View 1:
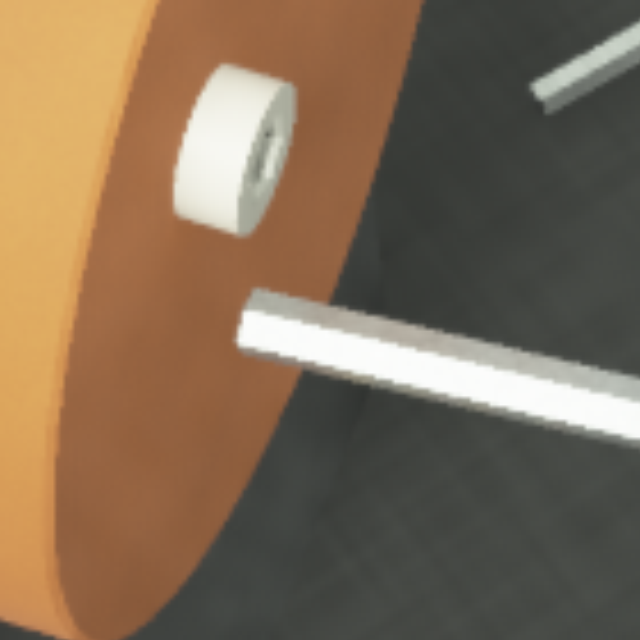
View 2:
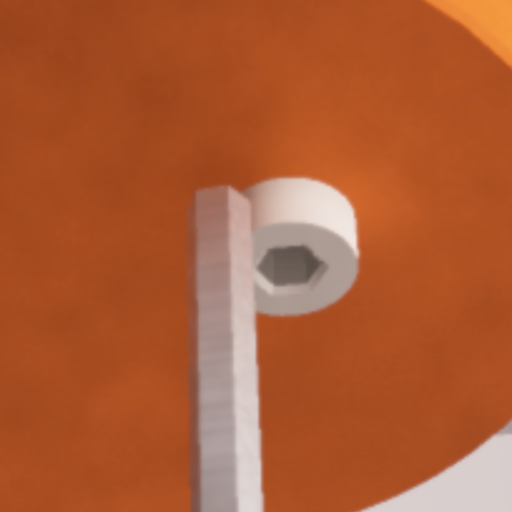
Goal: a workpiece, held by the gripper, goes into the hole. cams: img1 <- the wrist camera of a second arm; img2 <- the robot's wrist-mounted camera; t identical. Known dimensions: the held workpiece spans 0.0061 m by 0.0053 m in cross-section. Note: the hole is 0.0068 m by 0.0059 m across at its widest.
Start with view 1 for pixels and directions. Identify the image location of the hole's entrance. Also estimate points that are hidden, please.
(266,159)
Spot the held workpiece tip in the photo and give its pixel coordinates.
(244,320)
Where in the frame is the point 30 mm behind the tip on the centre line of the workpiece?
(573,398)
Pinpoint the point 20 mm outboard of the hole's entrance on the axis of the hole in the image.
(479,224)
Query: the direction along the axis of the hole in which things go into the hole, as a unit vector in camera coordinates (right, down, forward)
[-0.95, -0.29, 0.13]
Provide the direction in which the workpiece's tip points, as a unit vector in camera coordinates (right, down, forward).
[-0.97, -0.22, 0.10]
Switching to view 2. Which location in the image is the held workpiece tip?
(218,203)
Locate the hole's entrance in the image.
(288,270)
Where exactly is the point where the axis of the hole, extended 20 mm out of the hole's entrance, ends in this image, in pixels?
(295,432)
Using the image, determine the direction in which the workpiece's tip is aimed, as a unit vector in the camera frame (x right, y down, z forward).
[-0.01, -0.91, 0.41]
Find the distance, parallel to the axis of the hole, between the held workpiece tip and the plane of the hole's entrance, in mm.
2 mm
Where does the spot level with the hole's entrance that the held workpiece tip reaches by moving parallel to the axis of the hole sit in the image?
(217,184)
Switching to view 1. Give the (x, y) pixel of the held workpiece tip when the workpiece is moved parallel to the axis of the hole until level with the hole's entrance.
(219,312)
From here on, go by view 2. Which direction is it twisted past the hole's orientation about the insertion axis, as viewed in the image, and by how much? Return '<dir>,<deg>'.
counterclockwise,6
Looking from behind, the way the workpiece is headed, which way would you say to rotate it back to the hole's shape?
Clockwise.
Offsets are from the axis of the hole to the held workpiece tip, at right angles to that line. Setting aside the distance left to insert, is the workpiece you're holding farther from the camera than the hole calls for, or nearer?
Nearer
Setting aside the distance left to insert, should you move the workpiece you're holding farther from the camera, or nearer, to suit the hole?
Farther
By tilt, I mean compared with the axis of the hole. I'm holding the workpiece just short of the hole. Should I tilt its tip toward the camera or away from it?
Away from the camera.
